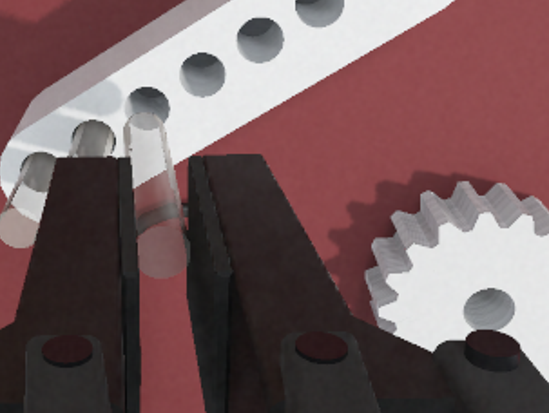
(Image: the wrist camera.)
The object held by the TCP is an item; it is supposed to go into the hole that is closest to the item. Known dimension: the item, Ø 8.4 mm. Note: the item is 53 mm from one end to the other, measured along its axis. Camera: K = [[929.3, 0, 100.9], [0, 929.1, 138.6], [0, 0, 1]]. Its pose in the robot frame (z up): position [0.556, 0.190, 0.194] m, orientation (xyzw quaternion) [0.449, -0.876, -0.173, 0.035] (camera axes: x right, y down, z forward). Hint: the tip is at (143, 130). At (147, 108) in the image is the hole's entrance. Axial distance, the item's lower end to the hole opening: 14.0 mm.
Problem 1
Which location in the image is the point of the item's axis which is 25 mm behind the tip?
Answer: (151, 179)
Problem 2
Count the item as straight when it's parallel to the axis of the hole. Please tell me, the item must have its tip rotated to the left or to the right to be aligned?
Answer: To the right.
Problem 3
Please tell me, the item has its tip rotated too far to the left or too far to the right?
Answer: Too far to the left.
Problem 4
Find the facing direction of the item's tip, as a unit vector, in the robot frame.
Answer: [0.07, 0.08, -0.99]
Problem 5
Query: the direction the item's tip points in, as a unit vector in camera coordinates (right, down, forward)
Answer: [-0.01, -0.34, 0.94]
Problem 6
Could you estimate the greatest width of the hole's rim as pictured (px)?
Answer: 46
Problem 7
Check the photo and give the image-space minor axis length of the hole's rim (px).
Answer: 43
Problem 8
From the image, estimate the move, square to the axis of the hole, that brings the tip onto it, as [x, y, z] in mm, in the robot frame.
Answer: [0.1, 0.0, 0.0]
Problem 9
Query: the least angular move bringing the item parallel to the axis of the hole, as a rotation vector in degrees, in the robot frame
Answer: [-4, 4, 0]
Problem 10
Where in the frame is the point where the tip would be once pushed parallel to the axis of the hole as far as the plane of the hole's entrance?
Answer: (147, 109)
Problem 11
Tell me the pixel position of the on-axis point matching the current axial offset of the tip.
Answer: (143, 130)
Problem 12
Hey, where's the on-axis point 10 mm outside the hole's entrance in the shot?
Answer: (144, 123)
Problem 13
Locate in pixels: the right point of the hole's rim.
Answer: (169, 112)
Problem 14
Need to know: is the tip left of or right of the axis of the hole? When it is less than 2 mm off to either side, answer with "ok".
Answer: ok
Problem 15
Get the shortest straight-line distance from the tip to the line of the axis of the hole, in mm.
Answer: 0.1
